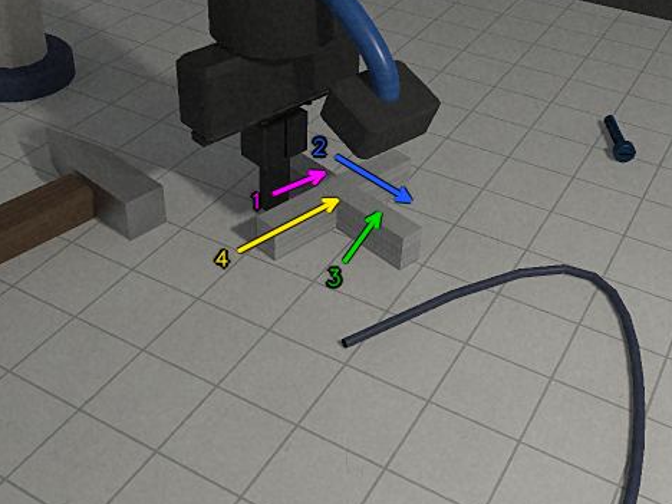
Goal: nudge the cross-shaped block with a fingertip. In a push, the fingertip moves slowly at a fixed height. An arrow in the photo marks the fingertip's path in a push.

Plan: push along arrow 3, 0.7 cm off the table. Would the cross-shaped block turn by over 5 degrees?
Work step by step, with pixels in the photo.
The push goes from [345, 260] to [378, 214].
In the photo, it goes mostly up.
The center of mass is at [337, 201]. Projected to the push's height, it's at [336, 209].
The push's line passes right of the center of mass.
Pushing up, right of the center of mass, turns it counterclockwise.
Answer: Yes
